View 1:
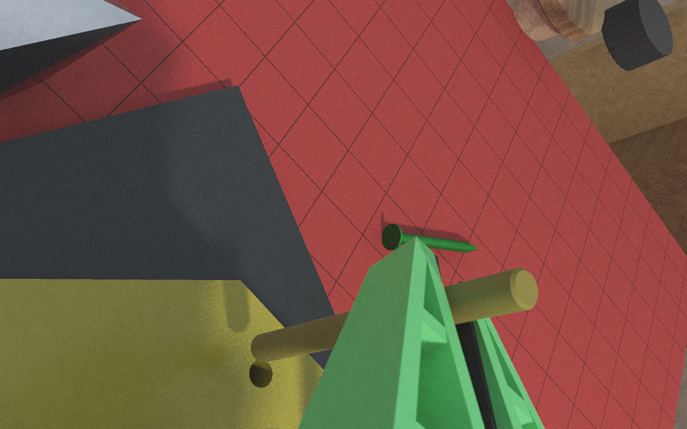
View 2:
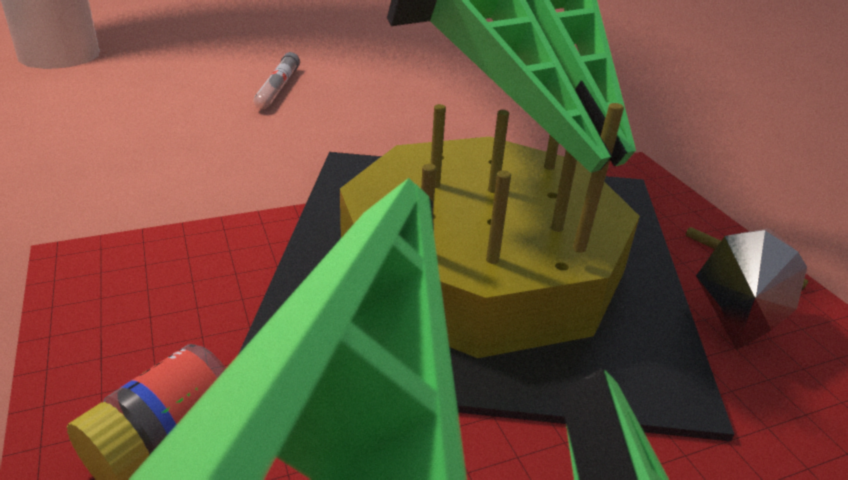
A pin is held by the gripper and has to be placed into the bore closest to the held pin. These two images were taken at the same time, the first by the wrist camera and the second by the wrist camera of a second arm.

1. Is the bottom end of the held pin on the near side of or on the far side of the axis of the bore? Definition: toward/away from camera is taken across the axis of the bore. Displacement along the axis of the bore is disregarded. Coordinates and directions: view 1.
Near side
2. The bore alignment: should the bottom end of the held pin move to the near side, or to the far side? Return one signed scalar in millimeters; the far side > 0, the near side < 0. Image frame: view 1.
4
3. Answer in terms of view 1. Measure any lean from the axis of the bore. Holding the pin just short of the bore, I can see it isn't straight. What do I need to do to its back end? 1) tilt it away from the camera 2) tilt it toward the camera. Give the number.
1
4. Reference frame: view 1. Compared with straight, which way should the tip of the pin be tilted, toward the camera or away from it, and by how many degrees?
Toward the camera, 2°
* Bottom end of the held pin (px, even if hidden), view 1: (261, 348)
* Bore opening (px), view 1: (261, 373)
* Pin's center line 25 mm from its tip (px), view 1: (338, 330)
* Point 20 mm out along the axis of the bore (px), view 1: (320, 365)
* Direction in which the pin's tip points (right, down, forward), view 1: [-0.62, 0.26, 0.74]
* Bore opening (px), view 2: (561, 266)
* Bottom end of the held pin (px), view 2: (579, 249)
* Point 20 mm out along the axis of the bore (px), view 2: (569, 227)
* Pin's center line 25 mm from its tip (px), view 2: (592, 199)
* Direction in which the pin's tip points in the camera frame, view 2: [-0.09, 0.83, 0.55]
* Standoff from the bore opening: 8 mm
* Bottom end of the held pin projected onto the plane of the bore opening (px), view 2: (575, 264)
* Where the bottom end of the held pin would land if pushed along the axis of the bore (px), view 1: (240, 352)
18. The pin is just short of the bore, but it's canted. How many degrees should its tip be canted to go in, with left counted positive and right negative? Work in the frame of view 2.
-2°
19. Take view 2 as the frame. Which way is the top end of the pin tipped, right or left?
It's tipped right.
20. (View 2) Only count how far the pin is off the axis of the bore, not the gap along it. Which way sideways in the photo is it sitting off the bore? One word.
right
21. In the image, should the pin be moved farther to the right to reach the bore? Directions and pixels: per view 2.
No
